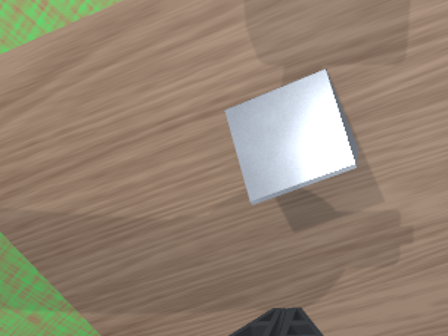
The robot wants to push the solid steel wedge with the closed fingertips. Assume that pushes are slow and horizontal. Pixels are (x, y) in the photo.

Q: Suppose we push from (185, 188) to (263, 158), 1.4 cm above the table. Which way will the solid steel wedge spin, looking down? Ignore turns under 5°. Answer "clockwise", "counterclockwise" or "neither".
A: neither

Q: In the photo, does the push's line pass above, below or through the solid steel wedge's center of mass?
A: Through it

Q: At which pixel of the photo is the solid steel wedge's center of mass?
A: (295, 145)

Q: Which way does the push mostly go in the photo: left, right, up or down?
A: right
